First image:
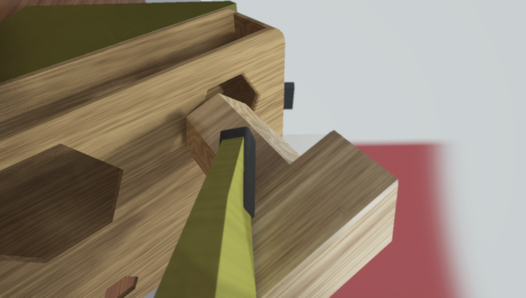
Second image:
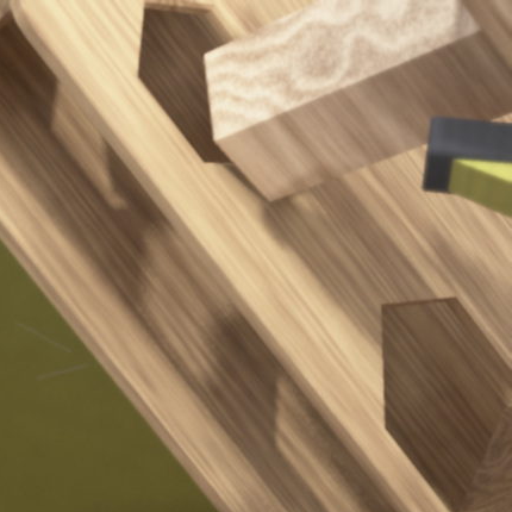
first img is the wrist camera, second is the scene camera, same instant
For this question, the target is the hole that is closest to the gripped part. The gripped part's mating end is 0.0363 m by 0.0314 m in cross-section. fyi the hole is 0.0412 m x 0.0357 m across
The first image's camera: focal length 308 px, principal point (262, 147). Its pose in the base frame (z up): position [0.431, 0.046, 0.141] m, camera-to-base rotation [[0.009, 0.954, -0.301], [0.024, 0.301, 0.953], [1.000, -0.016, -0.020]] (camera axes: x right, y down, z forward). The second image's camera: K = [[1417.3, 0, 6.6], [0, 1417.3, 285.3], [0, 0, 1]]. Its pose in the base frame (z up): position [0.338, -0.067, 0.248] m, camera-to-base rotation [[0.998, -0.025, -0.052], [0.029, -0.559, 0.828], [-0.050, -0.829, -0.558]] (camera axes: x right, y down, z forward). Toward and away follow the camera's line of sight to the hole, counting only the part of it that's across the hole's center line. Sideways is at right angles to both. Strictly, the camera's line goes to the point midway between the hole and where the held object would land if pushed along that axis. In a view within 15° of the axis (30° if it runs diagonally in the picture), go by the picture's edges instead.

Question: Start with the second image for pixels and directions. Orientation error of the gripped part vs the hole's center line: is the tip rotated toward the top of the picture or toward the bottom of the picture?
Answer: up
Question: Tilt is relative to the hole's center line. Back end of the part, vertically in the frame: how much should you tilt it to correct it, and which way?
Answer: 9°, up
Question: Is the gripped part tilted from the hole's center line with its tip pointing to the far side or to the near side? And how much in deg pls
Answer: near side, 1°
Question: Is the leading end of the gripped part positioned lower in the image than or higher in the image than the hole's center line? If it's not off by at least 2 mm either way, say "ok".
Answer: lower
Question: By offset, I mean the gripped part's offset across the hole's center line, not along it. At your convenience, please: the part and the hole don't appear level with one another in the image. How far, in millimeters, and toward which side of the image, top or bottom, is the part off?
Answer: Toward the bottom, 11.1 mm
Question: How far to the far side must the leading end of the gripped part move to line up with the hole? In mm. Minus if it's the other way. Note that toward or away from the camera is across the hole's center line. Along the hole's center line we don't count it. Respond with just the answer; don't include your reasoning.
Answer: -1.7
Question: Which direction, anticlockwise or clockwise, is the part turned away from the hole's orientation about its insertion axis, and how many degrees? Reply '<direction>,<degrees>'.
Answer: anticlockwise,19
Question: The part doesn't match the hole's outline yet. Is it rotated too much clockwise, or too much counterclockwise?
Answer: It's rotated too much counterclockwise.
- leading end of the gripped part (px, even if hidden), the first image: (215, 124)
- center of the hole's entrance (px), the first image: (230, 112)
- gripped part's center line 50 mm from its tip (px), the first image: (273, 190)
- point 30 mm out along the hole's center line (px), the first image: (269, 140)
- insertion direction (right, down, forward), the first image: [-0.67, -0.50, 0.54]
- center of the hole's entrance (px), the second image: (210, 81)
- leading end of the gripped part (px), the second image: (253, 118)
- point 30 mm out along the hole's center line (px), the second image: (323, 3)
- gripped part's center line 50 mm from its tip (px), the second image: (483, 22)
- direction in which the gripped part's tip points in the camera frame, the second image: [-0.69, 0.26, 0.67]
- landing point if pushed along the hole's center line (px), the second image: (244, 124)
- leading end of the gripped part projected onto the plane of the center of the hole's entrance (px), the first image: (212, 122)
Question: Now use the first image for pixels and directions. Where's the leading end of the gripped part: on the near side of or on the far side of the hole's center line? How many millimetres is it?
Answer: near side, 6.1 mm
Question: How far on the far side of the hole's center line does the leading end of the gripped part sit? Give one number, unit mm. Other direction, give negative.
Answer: -6.1
